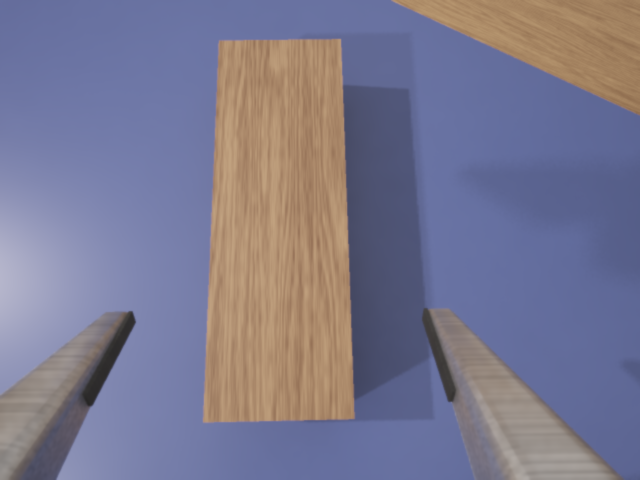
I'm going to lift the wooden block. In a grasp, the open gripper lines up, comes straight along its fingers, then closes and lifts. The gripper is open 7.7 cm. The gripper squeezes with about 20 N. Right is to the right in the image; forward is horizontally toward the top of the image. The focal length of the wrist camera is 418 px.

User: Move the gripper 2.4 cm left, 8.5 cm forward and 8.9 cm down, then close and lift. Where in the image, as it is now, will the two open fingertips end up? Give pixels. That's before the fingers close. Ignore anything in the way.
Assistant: [178, 158] and [326, 157]

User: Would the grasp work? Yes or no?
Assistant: No
